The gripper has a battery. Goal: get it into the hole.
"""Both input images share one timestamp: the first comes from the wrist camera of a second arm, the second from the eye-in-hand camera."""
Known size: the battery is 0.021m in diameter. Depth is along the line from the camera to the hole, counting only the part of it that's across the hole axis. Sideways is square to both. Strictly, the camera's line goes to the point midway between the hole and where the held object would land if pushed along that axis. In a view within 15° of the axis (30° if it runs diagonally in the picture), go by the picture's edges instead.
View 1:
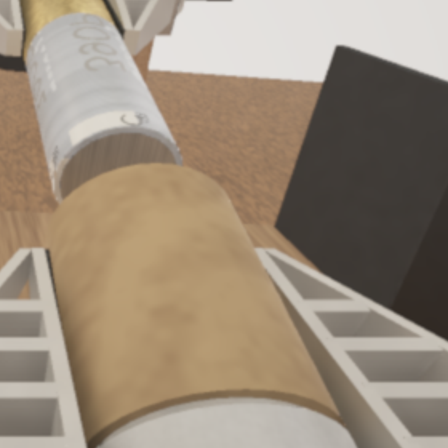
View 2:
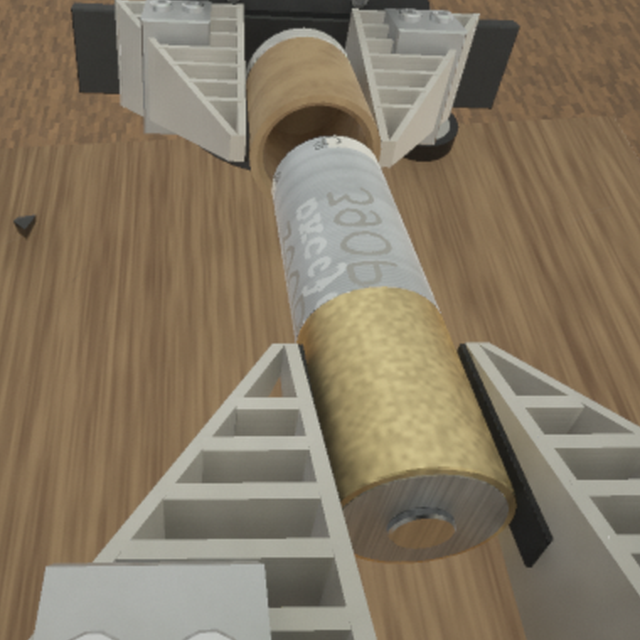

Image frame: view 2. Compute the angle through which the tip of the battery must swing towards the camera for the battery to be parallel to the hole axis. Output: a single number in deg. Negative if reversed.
-1
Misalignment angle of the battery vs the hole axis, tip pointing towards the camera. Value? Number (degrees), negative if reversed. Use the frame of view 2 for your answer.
1
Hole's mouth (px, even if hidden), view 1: (137, 235)
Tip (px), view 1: (117, 180)
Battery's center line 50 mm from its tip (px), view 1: (68, 42)
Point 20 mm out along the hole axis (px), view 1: (111, 153)
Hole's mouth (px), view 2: (314, 157)
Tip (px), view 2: (325, 183)
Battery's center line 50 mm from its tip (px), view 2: (380, 383)
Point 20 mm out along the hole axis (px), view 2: (327, 209)
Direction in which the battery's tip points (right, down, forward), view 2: [-0.01, -0.66, 0.75]
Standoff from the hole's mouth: 11.9 mm
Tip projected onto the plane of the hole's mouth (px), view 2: (318, 154)
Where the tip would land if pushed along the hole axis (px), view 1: (133, 232)
